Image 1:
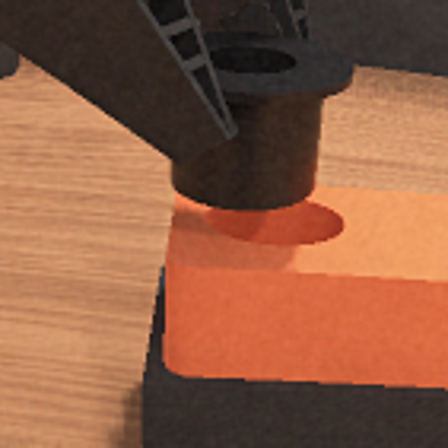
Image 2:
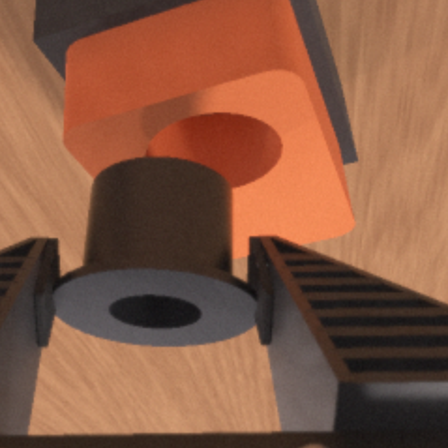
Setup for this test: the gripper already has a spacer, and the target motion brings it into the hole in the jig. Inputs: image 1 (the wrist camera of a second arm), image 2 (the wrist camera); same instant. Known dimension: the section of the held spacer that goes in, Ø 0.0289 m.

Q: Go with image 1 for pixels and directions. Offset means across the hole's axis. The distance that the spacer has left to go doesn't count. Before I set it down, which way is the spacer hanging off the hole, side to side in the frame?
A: Left
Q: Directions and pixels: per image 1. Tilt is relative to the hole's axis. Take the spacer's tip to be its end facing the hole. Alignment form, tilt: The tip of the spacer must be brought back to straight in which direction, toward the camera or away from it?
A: The tip must be brought back 5° toward the camera.
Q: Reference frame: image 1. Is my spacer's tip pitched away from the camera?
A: Yes.
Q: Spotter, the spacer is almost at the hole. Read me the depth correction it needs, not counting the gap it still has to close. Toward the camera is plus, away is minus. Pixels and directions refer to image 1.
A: -9.9 mm
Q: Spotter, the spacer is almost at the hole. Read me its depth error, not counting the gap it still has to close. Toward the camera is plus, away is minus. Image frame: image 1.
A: +9.9 mm
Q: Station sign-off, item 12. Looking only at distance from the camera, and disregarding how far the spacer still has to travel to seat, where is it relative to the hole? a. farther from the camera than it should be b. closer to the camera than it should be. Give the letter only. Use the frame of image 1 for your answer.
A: b
